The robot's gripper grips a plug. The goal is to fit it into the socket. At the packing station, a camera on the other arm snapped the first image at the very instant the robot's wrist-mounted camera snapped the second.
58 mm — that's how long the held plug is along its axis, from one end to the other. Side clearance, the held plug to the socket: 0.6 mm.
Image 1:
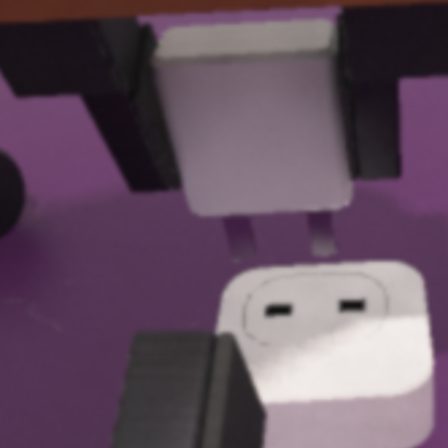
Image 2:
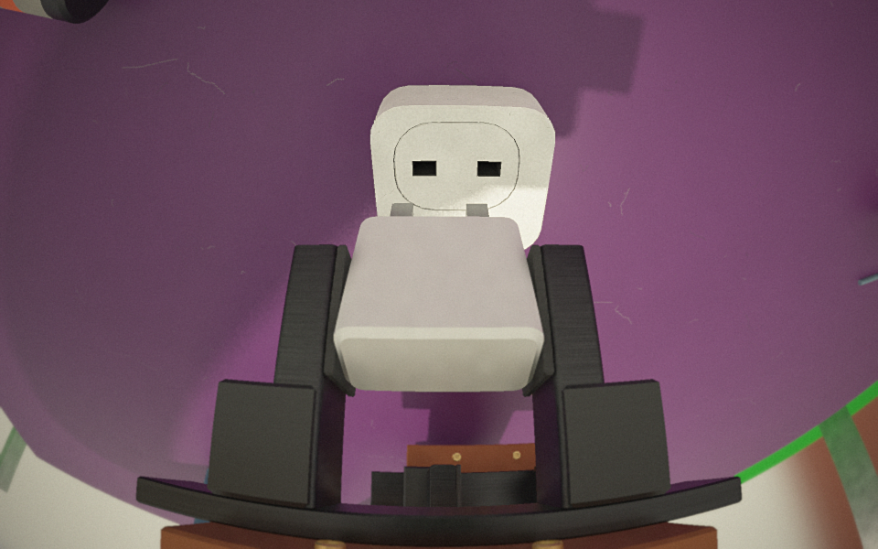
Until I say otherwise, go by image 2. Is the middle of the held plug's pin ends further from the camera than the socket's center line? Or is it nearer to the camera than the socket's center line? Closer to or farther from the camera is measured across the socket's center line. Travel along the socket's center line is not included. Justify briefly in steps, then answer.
Image 2: tip at (439, 207), socket at (456, 168)
Image 1: tip at (284, 253), socket at (315, 307)
Let g be the gap along the axis, d the offset away from image 2's camera, and s the offset to the right in image 2
s ≈ -6.0 mm
In image 2 it looks 11.4 mm out along the axis: 0.46 g + 0.89 d + 0.04 s = 11.4
In image 1 it looks 15.8 mm out along the axis: 0.78 g - 0.62 d - 0.05 s = 15.8
Solving: g = 21.5 mm, d = 2.0 mm
Answer: further
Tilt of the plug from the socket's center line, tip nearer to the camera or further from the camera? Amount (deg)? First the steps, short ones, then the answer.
If it were straight, the plug would be seen about 33° from end-on
It's seen about 33° from end-on
Its tail end leans 33 - 33 = 0°
Answer: 0°
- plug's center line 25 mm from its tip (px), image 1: (269, 171)
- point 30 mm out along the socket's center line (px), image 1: (302, 221)
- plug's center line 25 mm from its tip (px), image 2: (439, 261)
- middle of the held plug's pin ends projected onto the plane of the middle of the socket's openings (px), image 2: (439, 174)
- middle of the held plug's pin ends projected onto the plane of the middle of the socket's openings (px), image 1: (295, 313)
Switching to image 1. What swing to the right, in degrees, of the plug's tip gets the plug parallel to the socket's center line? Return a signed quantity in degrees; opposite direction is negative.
0
